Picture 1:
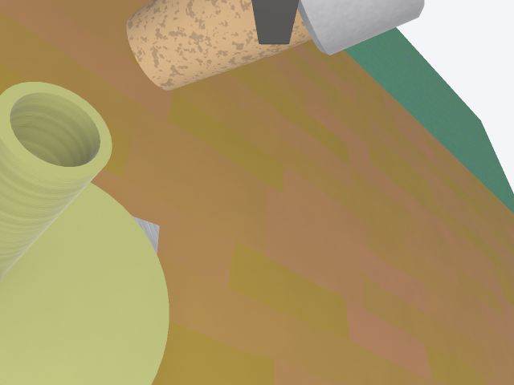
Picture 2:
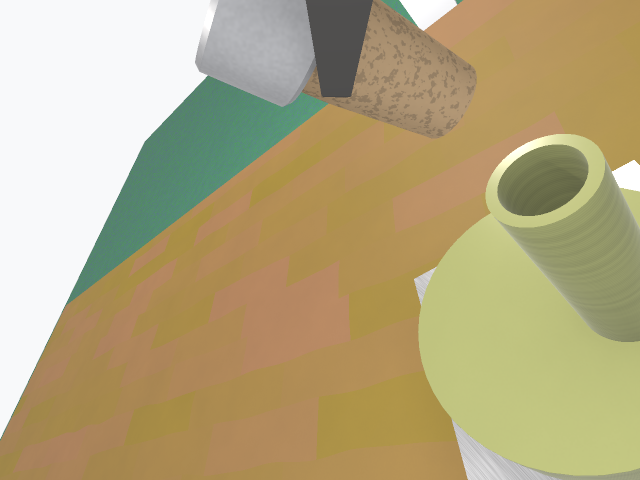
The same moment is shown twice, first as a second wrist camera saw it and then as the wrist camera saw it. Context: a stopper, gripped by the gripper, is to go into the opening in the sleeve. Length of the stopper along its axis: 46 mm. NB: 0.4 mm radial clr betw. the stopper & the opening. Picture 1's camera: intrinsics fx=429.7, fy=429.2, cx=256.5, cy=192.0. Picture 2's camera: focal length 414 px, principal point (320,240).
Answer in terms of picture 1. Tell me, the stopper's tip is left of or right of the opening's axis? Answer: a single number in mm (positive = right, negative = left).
6
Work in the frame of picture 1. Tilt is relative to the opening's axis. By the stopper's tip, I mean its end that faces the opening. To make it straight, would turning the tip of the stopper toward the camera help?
No
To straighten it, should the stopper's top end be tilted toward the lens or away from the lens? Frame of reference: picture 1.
Toward the lens, 5 degrees.
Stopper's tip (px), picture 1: (153,52)
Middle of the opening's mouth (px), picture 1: (58,128)
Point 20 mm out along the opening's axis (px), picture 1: (98,73)
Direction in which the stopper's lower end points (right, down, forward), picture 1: [-0.89, 0.29, 0.35]
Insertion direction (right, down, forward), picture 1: [-0.67, 0.46, 0.59]
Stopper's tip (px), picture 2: (448,102)
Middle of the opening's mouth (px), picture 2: (539,179)
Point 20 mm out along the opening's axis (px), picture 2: (502,124)
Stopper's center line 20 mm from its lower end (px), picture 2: (360,57)
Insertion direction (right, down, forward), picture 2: [0.68, 0.48, 0.56]
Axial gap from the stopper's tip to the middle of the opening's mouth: 32 mm
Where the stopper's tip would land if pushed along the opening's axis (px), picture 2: (515,190)
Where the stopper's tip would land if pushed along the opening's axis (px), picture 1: (81,141)
